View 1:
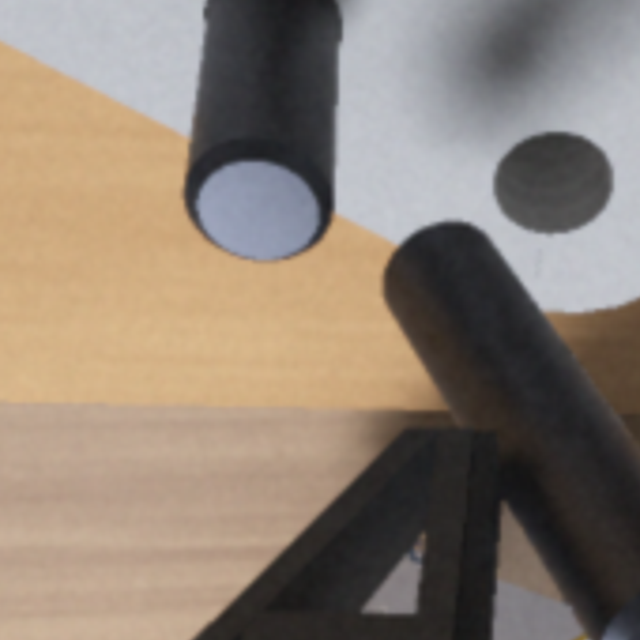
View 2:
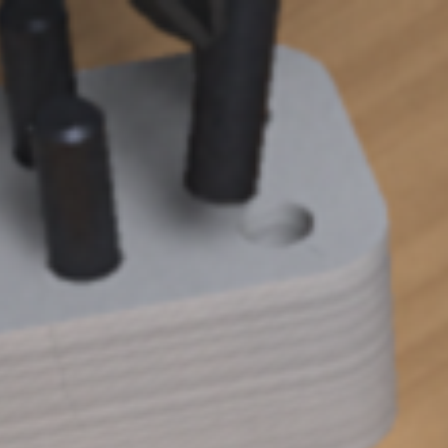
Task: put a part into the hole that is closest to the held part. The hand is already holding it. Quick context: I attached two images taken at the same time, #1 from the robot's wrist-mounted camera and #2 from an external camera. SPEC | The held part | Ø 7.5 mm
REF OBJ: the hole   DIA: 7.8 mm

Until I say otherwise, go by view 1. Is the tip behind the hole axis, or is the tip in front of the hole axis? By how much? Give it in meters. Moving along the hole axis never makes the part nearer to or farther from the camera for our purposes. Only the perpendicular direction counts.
0.0003 m in front
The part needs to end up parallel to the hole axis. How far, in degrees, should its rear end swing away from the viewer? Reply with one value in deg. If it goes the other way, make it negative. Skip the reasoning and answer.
2
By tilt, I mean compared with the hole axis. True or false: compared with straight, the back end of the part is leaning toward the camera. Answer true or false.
true
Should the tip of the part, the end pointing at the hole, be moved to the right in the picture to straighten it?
Yes
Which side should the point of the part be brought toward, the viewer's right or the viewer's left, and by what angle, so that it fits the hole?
The viewer's right, 20°
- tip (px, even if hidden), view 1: (435, 268)
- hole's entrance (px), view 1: (553, 184)
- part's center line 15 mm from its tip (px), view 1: (534, 418)
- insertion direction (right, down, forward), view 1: [-0.08, -0.78, 0.62]
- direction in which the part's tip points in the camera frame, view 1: [-0.41, -0.68, 0.60]
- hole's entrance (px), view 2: (276, 224)
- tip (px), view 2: (219, 196)
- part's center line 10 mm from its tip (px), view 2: (231, 97)
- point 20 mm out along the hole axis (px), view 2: (262, 55)
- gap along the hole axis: 0.0079 m
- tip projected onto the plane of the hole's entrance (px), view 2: (225, 261)
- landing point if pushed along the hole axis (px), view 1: (432, 189)
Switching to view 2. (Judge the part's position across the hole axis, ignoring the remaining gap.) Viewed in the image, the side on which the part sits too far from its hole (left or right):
Left
